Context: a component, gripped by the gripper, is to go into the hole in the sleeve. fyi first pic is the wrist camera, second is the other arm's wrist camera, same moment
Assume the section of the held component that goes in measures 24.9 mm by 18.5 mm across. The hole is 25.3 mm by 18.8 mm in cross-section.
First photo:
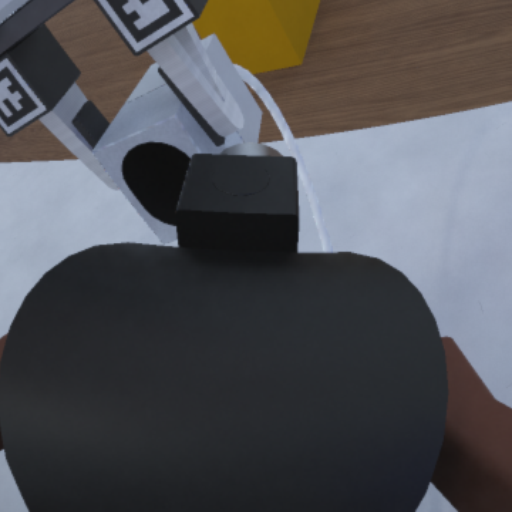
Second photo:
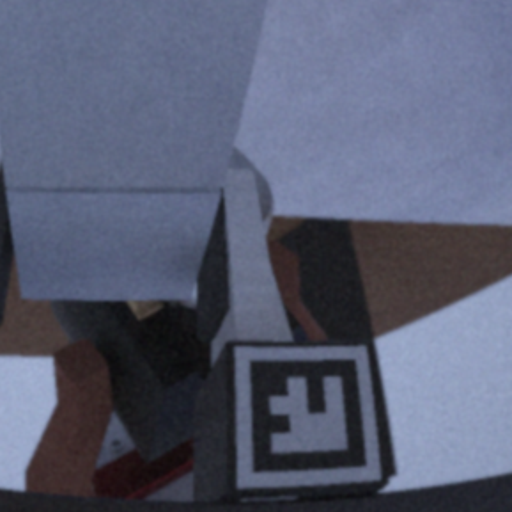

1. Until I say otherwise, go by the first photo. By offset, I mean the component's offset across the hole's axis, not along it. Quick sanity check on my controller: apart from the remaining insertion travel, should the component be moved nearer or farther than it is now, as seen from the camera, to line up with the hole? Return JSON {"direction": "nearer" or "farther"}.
{"direction": "farther"}
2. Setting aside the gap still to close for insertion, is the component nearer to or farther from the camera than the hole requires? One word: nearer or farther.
nearer
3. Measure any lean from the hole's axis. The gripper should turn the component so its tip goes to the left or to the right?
So the tip goes to the right.
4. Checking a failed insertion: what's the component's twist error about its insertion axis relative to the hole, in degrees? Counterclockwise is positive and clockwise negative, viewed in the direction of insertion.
-29°
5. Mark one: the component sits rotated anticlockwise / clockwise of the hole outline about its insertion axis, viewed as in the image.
clockwise
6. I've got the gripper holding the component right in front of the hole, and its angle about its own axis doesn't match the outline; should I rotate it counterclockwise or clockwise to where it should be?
Rotate it 29° counterclockwise.
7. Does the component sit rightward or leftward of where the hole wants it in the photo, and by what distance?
Rightward, 18 mm
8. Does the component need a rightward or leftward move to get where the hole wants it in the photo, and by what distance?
Leftward, 18 mm
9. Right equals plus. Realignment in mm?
-18 mm
